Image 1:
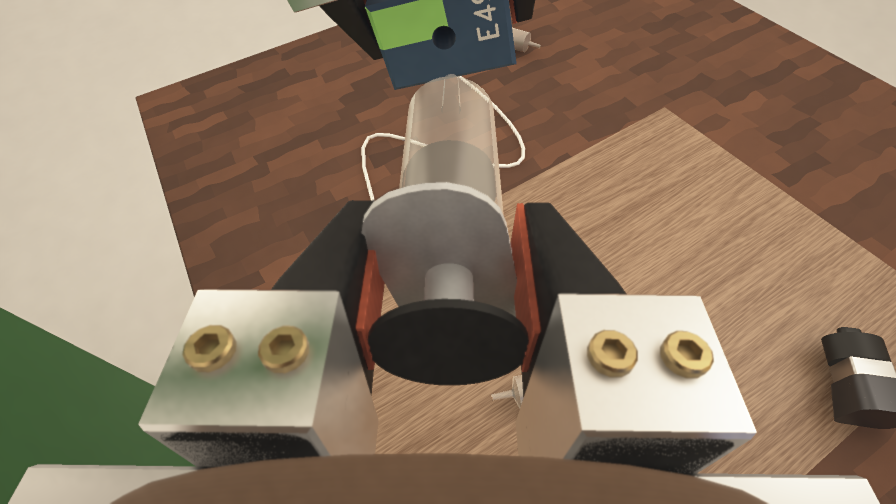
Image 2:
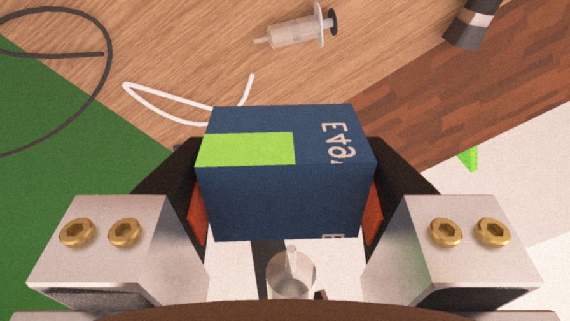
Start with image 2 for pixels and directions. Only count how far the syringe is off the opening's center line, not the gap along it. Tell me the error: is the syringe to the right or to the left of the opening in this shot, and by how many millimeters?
To the right, 2.4 millimeters
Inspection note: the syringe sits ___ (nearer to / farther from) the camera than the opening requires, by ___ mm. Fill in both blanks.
Farther from, 0.9 mm
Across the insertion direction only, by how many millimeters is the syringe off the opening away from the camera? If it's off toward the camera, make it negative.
+0.9 mm
